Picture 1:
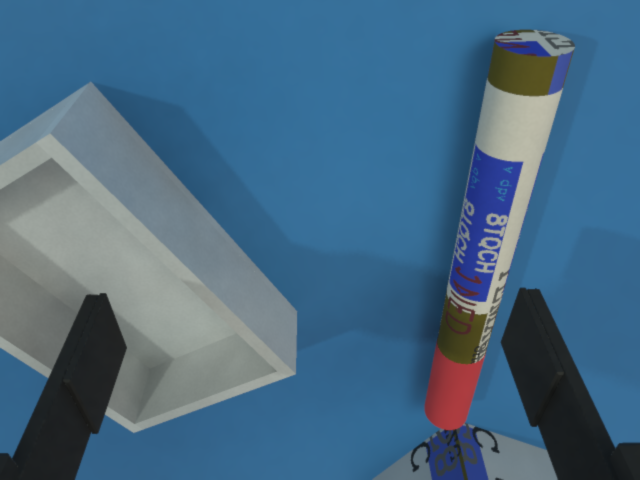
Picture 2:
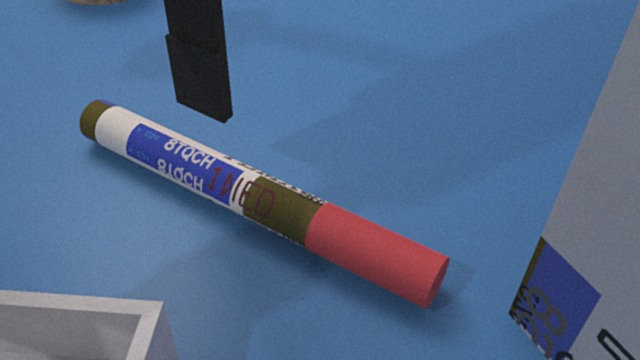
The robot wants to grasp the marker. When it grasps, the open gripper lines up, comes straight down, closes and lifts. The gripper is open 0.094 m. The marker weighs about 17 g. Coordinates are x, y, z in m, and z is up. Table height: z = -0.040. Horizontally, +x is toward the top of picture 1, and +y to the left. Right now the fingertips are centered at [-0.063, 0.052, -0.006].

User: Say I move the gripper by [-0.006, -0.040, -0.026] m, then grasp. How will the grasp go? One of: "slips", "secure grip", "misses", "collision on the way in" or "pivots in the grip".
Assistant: secure grip

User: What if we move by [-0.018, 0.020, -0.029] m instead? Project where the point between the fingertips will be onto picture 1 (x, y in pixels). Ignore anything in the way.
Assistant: [248, 284]

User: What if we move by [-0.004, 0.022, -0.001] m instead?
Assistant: [226, 326]
